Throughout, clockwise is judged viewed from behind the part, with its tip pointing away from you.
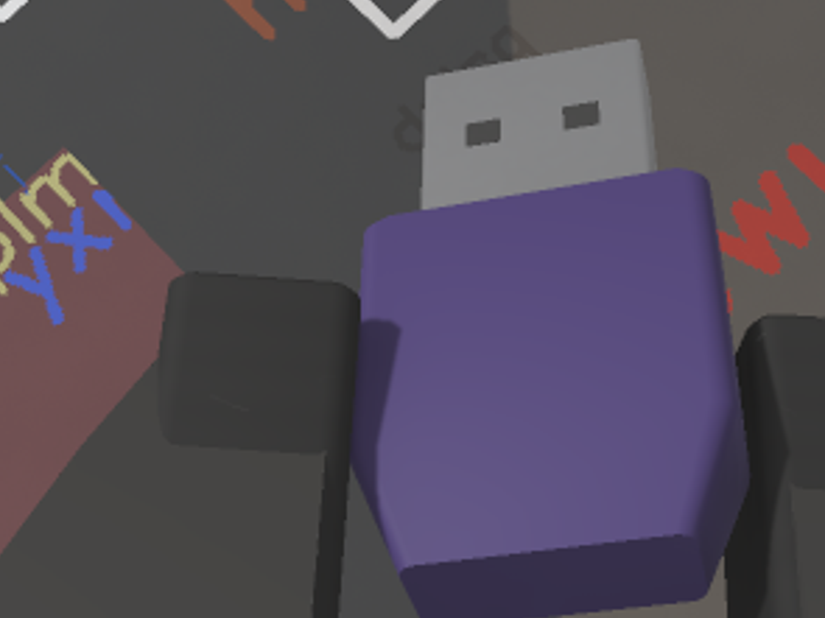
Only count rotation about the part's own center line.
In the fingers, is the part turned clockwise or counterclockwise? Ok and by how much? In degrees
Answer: 19° counterclockwise
